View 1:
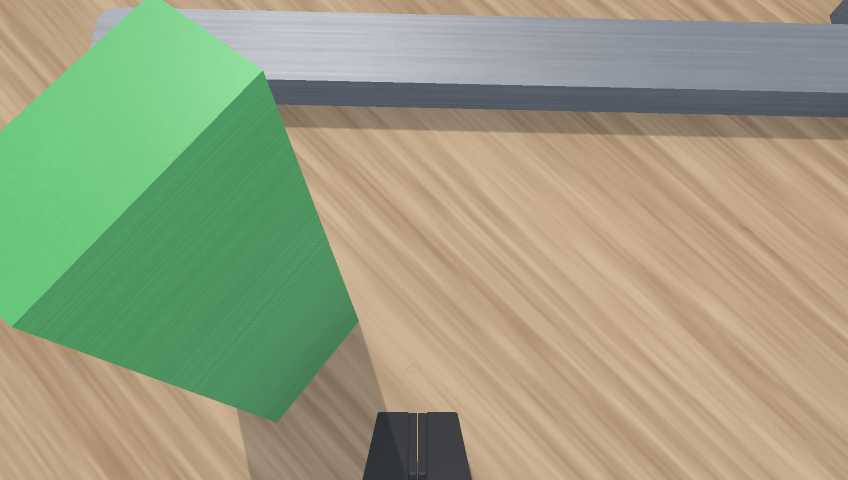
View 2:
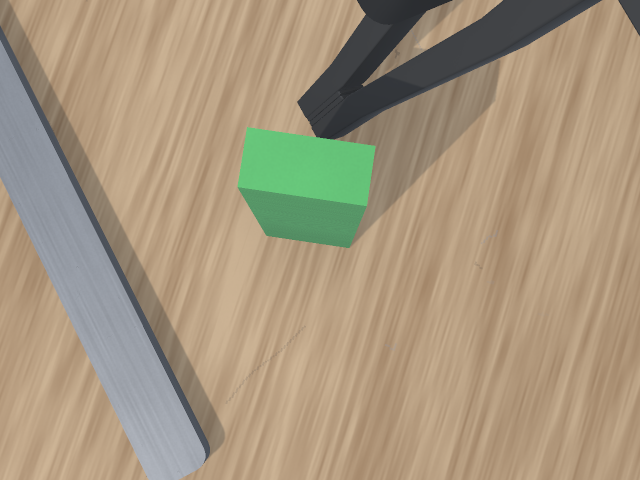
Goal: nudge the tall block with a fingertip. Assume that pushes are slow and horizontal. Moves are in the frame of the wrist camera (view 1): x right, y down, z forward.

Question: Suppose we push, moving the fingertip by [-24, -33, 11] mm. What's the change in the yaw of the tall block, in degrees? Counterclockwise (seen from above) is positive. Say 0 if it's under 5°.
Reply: 25
